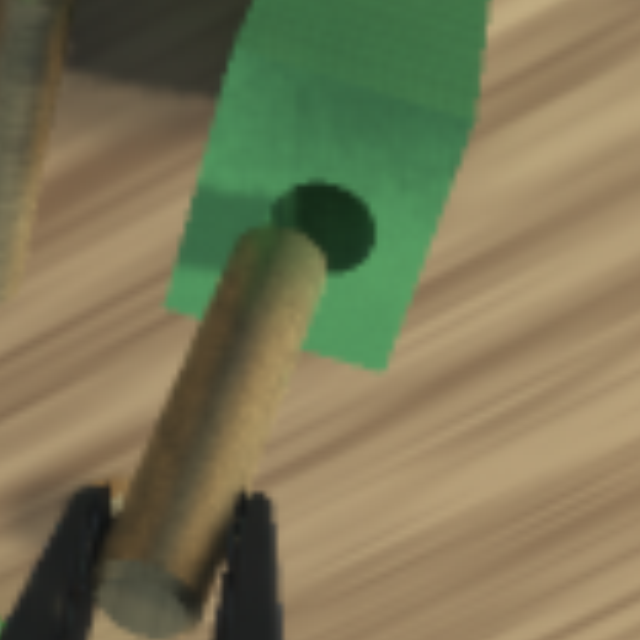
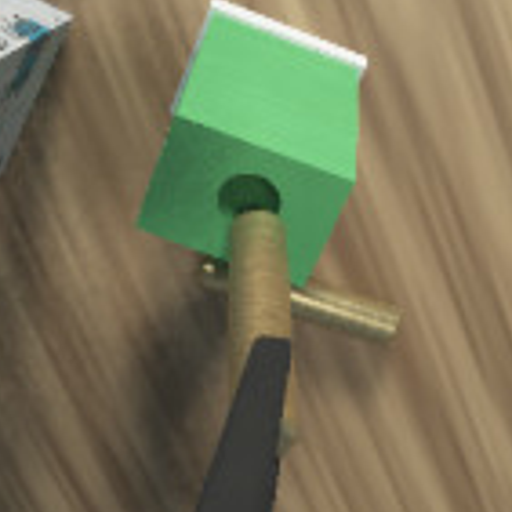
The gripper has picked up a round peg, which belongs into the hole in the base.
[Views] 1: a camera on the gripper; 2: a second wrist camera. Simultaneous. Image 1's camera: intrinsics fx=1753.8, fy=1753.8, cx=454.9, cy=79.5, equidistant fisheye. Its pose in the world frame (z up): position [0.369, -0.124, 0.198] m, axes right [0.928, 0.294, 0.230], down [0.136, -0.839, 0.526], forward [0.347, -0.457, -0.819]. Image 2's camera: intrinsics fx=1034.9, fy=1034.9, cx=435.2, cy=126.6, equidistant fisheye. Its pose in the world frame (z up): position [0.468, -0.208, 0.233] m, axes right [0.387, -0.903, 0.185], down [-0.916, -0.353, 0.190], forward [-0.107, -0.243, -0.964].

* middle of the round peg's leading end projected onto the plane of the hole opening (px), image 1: (285, 244)
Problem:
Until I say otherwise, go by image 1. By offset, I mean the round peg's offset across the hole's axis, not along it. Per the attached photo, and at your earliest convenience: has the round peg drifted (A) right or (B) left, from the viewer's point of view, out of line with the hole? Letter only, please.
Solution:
B
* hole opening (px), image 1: (321, 229)
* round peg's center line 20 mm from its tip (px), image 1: (230, 384)
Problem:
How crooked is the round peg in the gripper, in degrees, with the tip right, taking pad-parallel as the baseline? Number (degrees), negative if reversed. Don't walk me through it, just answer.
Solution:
10
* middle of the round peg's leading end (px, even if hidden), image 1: (281, 258)
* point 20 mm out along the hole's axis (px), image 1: (294, 338)
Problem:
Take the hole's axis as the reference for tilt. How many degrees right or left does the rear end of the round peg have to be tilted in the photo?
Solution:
4° right.
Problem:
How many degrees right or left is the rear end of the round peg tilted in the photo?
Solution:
4° left.
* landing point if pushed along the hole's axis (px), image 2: (259, 220)
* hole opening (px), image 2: (248, 201)
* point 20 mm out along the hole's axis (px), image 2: (237, 265)
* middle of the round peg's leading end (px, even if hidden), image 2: (257, 229)
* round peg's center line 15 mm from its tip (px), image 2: (258, 285)
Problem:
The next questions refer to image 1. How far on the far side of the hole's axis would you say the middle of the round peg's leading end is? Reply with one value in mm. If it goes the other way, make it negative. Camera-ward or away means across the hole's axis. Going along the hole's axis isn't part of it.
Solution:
3.1
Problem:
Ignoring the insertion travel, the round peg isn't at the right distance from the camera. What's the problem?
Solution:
It's too far from the camera.
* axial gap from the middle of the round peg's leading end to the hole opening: 2.7 mm
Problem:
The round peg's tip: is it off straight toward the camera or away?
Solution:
Toward, by 7°.
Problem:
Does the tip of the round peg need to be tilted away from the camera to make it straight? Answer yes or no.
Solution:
yes
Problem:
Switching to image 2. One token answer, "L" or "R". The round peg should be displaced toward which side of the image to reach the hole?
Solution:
L
